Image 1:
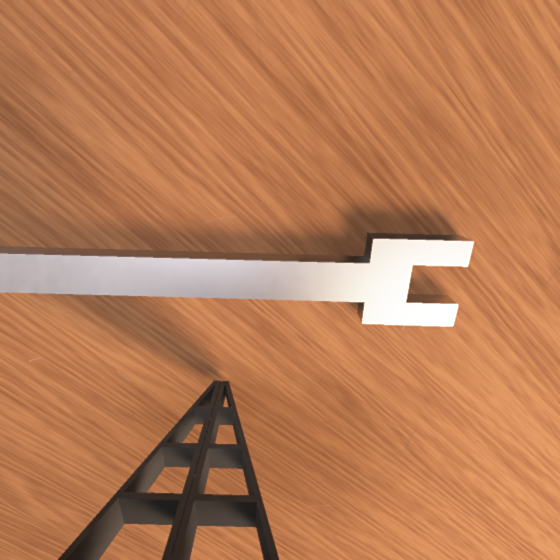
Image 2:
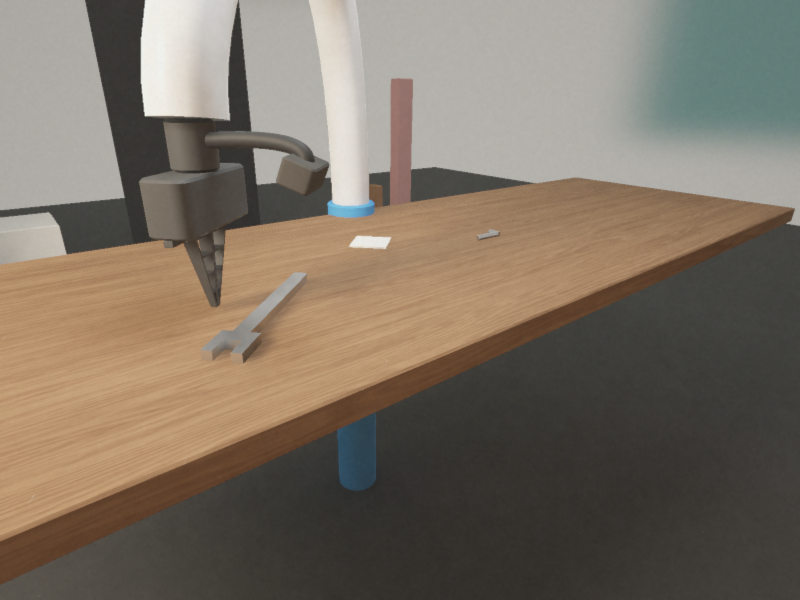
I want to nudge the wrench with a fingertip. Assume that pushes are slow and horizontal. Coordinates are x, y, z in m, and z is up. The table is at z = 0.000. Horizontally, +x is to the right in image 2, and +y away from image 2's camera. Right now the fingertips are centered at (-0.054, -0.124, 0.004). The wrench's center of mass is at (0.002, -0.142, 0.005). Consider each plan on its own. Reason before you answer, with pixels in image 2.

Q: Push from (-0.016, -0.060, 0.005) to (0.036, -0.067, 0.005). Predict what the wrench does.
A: Center of mass: (265, 313)
Path: (267, 283) to (310, 286)
Looking along the push, its line passes 0.079 m left of the center of mass.
Pushing on the left turns it clockwise.
Answer: It slides, and turns clockwise by about 15° (seen from above).

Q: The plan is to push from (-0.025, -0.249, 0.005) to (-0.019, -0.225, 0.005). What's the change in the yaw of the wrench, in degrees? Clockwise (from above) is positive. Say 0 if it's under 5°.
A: Center of mass: (265, 313)
Path: (197, 367) to (215, 352)
The line of the push goes through the center of mass.
That leaves almost no lever to turn it.
Answer: 0

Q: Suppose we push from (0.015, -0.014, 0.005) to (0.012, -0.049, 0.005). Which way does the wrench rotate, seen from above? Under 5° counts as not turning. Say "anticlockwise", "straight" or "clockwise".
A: Center of mass: (265, 313)
Path: (301, 271) to (293, 281)
Looking along the push, its line passes 0.001 m left of the center of mass.
That leaves almost no lever to turn it.
Answer: straight

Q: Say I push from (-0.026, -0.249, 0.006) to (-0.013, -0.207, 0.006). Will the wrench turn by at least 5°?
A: Center of mass: (265, 313)
Path: (196, 365) to (228, 342)
Looking along the push, its line passes 0.004 m right of the center of mass.
That leaves almost no lever to turn it.
Answer: No.

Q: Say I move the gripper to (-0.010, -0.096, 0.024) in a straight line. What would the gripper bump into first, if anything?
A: Path of the gripper's tip: (215, 305) to (263, 279)
Height above the table: 0.004 m to 0.024 m
Nothing is in the way.
Answer: Nothing
